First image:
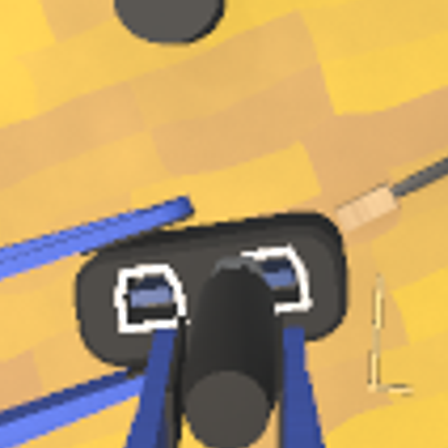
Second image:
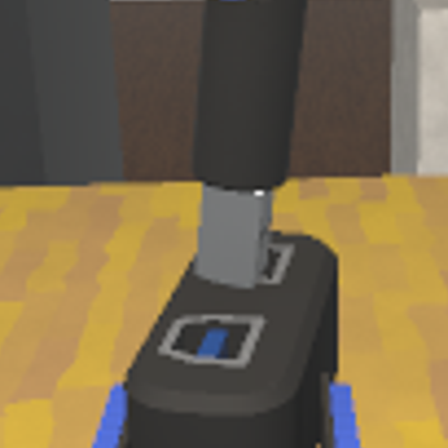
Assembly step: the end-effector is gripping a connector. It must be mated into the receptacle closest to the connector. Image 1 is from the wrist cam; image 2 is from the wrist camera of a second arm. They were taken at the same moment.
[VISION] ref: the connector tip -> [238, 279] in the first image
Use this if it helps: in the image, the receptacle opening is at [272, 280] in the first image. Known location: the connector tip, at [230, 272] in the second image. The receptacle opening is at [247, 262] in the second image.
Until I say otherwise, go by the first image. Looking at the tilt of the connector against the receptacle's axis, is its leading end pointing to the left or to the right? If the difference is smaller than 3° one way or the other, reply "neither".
left
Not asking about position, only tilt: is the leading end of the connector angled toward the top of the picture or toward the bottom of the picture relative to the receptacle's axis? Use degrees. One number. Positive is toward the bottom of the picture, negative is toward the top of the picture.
-6
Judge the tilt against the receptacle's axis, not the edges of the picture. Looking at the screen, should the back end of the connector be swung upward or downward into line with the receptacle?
upward
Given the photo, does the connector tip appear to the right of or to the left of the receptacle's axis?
left
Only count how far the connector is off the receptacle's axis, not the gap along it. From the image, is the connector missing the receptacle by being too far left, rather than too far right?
Yes
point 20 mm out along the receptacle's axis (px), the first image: [261, 310]
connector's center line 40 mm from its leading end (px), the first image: [230, 380]
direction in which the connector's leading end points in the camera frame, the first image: [0.01, -0.19, 0.98]
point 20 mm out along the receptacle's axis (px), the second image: [242, 105]
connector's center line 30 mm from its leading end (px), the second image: [253, 22]
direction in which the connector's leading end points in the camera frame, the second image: [-0.10, 0.94, 0.34]
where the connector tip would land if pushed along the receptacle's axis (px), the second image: [230, 279]
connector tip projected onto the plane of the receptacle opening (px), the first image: [239, 278]
